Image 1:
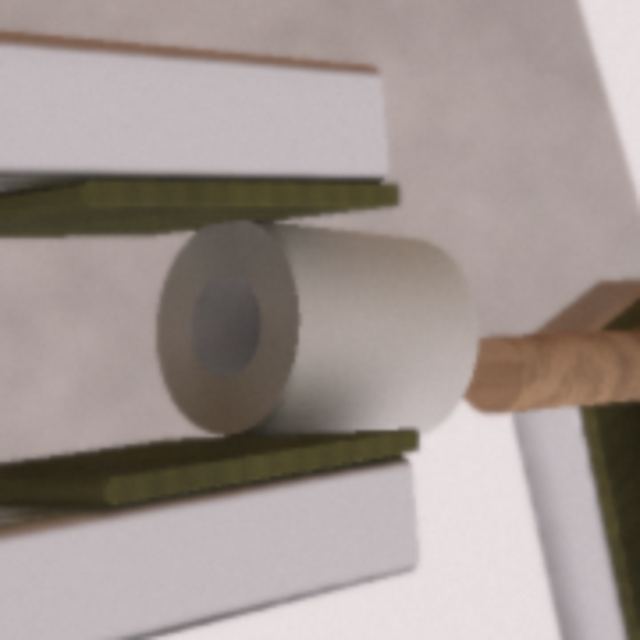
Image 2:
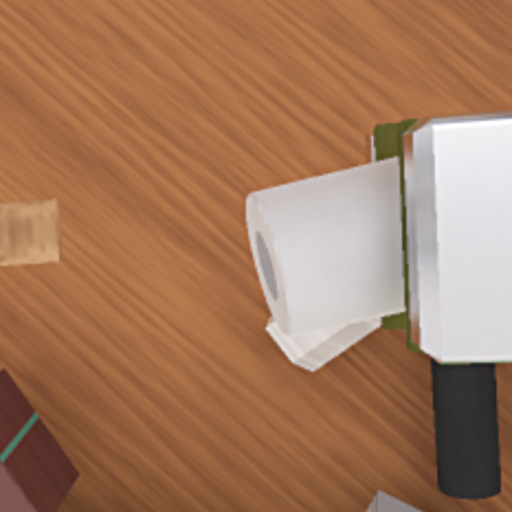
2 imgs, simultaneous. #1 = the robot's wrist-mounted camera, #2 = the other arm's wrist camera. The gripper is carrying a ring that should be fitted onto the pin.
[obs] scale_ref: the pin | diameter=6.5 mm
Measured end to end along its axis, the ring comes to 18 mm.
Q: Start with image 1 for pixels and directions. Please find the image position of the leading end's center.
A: [405, 339]
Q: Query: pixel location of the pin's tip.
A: [490, 375]
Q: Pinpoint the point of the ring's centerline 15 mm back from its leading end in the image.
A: [255, 328]
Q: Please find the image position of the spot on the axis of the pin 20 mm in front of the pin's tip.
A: [352, 386]
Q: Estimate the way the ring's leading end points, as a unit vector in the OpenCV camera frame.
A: [0.76, 0.05, 0.65]
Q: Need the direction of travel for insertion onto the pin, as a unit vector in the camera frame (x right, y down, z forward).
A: [0.63, -0.03, 0.78]
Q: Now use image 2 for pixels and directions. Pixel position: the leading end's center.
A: [266, 265]
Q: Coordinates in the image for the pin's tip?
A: [58, 230]
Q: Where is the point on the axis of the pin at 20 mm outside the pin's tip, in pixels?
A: [266, 216]
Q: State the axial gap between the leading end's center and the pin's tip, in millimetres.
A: 20.0 mm
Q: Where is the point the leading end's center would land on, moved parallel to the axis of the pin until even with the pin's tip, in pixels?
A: [64, 276]
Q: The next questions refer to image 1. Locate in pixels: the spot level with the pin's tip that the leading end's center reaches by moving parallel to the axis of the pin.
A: [541, 332]
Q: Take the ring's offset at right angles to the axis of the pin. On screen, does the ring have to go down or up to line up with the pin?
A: Down
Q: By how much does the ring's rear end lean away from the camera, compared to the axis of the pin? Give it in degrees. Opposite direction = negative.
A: 10
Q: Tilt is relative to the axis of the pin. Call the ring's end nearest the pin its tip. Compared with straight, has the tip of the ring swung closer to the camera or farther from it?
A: closer
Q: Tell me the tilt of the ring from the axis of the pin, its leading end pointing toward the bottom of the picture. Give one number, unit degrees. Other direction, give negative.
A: 5
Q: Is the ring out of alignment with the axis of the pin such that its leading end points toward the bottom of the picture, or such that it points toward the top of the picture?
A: Down
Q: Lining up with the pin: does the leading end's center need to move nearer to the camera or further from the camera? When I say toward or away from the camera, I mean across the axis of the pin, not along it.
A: Further
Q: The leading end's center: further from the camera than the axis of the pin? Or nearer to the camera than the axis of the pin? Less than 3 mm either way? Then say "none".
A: Nearer
